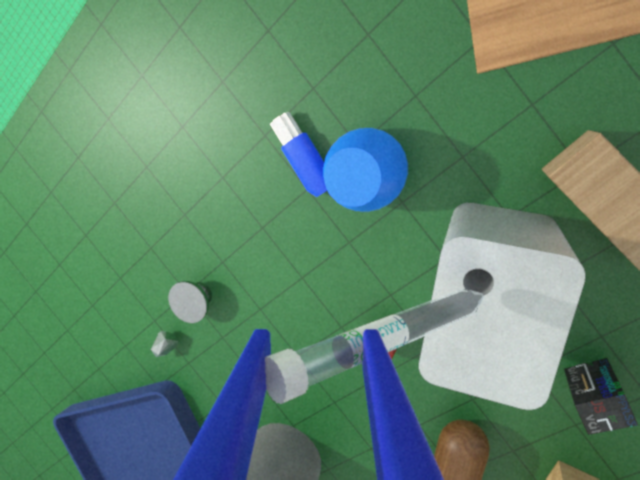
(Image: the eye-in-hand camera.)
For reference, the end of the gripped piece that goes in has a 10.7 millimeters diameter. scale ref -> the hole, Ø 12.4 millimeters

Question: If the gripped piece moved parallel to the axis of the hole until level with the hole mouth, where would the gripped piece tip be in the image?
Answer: (481, 290)
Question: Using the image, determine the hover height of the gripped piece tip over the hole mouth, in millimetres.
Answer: 7.0 mm
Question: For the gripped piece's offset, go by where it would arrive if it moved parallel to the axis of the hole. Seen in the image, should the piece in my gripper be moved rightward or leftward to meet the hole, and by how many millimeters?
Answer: Leftward, 1.3 mm
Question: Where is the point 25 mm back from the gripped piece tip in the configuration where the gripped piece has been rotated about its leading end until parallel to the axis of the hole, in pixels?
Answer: (480, 322)
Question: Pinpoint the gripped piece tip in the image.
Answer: (481, 296)
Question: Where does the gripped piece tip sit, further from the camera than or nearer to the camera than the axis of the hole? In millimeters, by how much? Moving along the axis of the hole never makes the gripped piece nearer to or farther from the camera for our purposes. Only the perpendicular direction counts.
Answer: further, 3.3 mm
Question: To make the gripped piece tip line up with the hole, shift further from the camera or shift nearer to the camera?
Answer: nearer
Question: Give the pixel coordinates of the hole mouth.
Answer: (478, 282)
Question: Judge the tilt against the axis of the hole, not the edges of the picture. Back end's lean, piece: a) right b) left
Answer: b
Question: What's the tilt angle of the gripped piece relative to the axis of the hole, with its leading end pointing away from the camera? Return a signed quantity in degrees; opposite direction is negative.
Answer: 3
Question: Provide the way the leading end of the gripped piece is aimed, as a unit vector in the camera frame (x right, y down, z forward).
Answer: [0.79, -0.17, 0.59]
